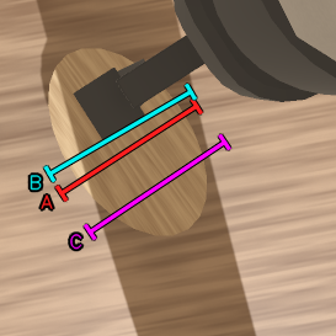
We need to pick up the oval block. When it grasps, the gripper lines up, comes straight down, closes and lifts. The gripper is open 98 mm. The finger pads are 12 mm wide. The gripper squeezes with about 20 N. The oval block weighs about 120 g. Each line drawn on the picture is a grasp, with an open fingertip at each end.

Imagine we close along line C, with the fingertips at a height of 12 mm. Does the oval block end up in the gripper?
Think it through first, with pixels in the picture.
Open fingertips: [90, 232] and [224, 142]
Way in: clear.
The fingers overlap it by 16 mm from their tips.
Width at the pads: 64 mm
Once gripped, the pads press on it about 15° from head-on.
Weight: about 120 g
Center of mass: [126, 139], 34 mm horizontally from the middle of where it's gripped
The pads can hold that.
Answer: Yes.
